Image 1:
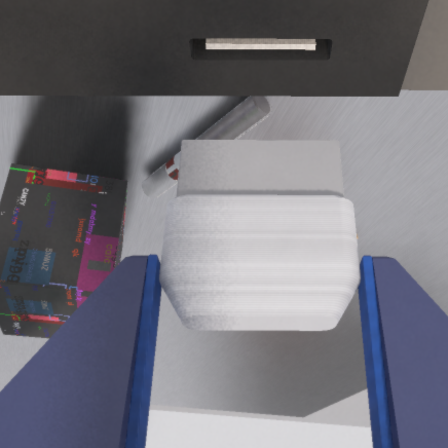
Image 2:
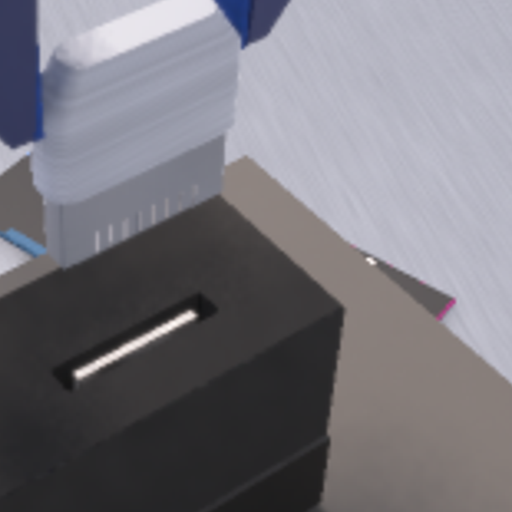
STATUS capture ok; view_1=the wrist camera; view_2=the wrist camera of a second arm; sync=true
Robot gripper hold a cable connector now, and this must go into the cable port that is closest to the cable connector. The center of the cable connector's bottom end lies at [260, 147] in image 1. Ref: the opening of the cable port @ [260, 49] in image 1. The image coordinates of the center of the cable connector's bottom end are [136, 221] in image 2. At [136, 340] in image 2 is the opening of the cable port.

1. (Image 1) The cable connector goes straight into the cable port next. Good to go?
Yes. It's lined up and straight, so push it straight in.
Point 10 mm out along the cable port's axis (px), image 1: [260, 88]
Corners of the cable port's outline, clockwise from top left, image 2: [48, 370], [199, 290], [220, 311], [68, 392]
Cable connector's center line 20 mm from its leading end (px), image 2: [136, 102]
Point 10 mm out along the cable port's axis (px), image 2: [136, 291]
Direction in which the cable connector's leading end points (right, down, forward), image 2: [-0.01, 0.71, 0.71]
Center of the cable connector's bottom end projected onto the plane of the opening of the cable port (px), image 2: [136, 340]
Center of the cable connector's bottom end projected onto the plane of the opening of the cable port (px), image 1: [260, 49]
